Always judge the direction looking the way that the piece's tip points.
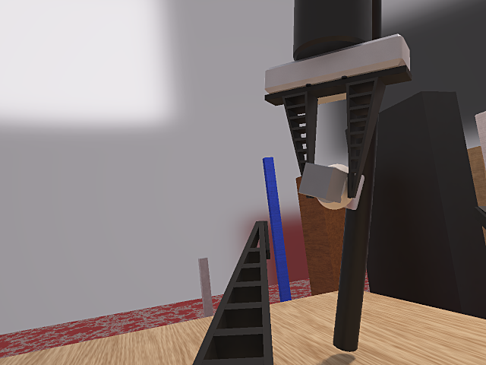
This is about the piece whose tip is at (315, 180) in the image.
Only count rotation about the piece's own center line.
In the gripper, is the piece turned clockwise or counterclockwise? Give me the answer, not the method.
Counterclockwise
